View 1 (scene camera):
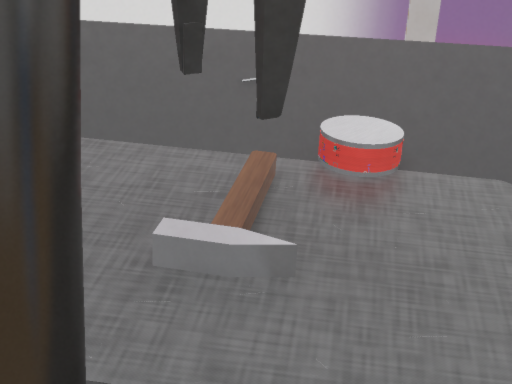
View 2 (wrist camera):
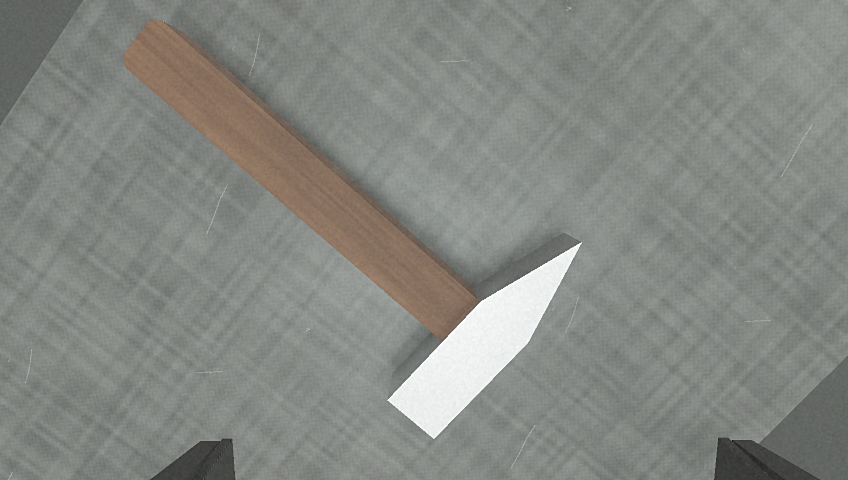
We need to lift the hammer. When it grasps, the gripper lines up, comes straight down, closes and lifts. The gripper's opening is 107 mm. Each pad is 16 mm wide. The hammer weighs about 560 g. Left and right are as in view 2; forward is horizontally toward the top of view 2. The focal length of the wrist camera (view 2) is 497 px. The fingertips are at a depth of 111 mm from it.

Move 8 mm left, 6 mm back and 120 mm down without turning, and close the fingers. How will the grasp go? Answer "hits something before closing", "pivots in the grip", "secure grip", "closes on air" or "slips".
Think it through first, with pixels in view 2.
Open fingertips: [317, 323] and [548, 322]
Their height above the table: 13 mm
Way in: clear.
The fingers overlap it by 15 mm from their tips.
Width at the pads: 58 mm
Once gripped, the pads press on it about 30° from head-on.
Weight: about 560 g
Center of mass: [458, 324], 6 mm horizontally from the middle of where it's gripped
The pads can hold that.
Answer: secure grip
